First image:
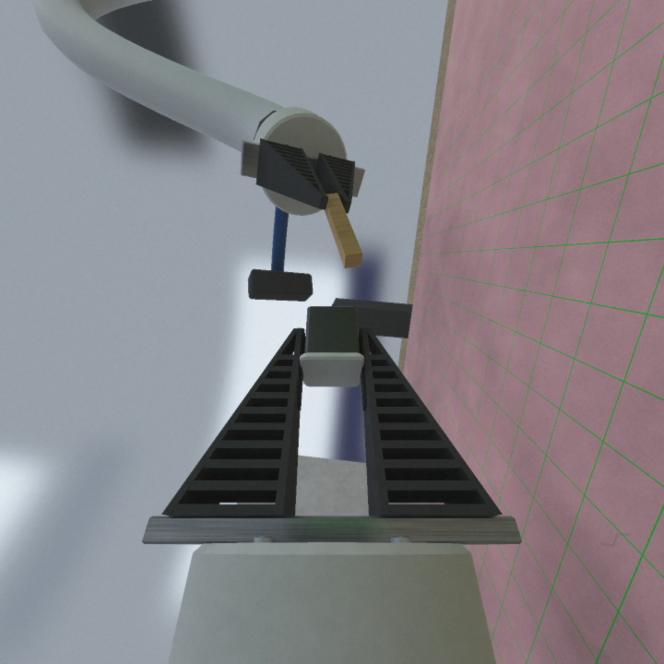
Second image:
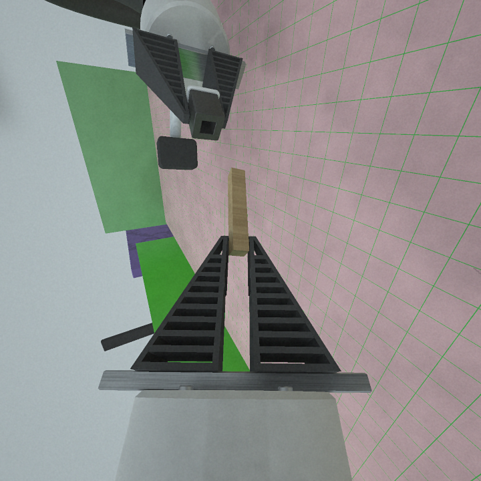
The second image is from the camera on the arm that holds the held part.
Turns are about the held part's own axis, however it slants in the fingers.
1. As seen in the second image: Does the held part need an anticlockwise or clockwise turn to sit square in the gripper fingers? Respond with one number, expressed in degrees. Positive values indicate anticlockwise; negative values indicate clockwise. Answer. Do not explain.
18
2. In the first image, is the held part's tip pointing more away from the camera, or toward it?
toward
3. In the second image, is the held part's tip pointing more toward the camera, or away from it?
away
